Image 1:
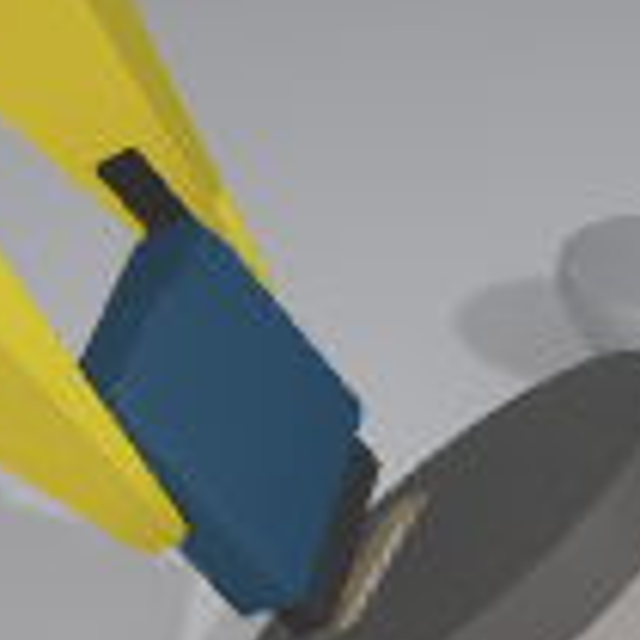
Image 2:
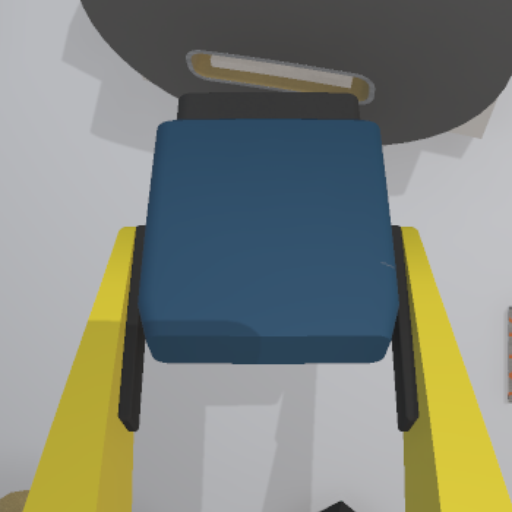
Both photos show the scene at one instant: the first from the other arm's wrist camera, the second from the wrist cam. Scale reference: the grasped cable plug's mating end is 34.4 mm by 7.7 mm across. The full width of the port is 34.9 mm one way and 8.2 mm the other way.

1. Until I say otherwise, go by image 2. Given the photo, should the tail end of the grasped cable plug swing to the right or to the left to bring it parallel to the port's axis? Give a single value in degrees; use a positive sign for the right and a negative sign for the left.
-12

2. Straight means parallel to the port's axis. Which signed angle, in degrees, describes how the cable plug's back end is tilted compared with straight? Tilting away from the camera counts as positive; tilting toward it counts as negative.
-13°

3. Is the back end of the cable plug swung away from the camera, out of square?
No

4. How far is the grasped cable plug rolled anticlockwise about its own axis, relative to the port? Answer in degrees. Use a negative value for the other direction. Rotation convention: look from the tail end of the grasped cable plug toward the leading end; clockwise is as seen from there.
-3

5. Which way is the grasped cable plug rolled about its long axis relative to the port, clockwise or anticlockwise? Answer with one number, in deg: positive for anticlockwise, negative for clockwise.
-3

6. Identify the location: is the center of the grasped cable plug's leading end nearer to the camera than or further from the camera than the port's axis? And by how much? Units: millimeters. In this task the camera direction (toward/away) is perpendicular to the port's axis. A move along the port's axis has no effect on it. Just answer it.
Further, 3.7 mm

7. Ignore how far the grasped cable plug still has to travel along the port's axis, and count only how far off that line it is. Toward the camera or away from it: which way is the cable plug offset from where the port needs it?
Away
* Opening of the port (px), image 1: (373, 564)
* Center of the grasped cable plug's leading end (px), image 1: (339, 546)
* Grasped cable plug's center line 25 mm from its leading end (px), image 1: (238, 433)
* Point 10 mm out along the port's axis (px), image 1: (330, 513)
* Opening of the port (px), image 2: (278, 76)
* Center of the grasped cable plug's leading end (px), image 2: (268, 104)
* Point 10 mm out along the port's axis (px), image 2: (266, 119)
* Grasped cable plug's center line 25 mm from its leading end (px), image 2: (268, 212)
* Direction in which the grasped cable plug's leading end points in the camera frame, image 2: [0.00, -0.89, 0.46]
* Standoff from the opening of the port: 4.6 mm
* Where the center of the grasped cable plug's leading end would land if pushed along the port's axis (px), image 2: (274, 85)
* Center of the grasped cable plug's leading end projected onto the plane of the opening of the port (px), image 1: (358, 569)

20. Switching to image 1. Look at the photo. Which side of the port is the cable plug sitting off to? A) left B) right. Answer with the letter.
A

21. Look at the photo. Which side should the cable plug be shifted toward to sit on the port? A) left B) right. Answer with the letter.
B

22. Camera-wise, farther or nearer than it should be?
Farther
